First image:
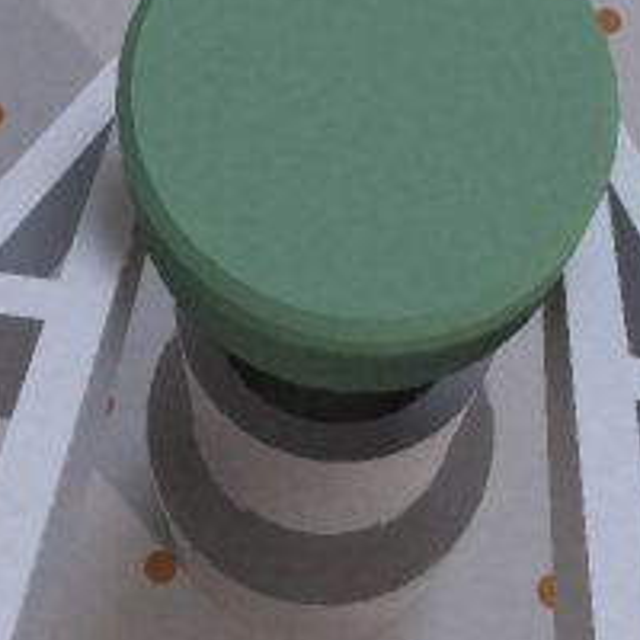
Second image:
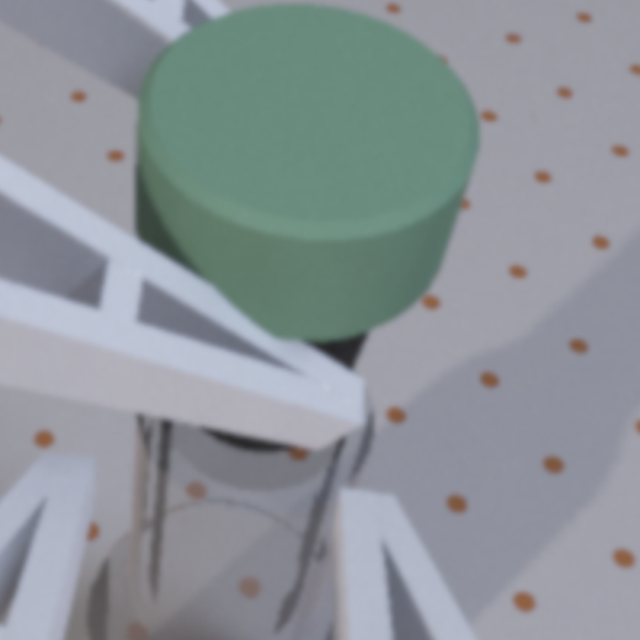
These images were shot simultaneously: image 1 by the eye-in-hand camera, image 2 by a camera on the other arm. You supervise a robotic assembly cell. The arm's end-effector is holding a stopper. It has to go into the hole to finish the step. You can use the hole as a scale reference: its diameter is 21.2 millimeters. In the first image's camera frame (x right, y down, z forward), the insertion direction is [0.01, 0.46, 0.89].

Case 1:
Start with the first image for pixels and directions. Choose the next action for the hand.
It's lined up and straight, so guide it straight in.
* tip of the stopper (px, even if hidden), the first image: x=340, y=277
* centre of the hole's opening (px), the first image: x=337, y=292
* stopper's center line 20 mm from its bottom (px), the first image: x=351, y=198
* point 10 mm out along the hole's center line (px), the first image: x=342, y=258
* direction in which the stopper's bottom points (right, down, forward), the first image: [0.01, 0.46, 0.89]
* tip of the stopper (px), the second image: x=259, y=386
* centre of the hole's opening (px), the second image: x=255, y=411
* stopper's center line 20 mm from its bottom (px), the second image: x=280, y=267
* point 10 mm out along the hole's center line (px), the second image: x=264, y=357
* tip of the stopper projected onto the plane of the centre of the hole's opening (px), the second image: x=255, y=411
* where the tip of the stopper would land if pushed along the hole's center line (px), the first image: x=337, y=292
